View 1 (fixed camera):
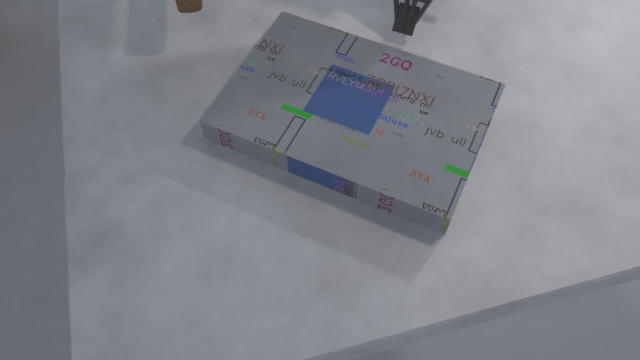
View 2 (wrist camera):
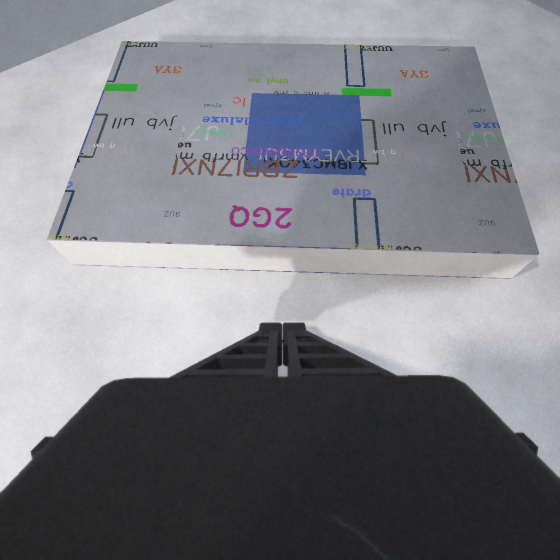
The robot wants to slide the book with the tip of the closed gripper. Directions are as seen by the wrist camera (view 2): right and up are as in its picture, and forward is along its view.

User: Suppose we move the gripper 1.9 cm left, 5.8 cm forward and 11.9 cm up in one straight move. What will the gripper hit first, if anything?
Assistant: The book

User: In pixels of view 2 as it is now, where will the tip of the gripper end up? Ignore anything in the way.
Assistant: (248, 113)

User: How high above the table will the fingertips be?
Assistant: 1.3 cm

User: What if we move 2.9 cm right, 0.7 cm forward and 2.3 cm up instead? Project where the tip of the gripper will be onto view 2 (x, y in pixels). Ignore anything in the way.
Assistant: (346, 277)

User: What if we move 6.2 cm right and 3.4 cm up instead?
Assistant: (425, 252)

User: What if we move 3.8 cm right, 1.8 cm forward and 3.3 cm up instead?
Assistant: (362, 256)

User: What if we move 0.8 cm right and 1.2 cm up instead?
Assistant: (300, 303)

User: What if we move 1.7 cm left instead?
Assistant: (242, 331)
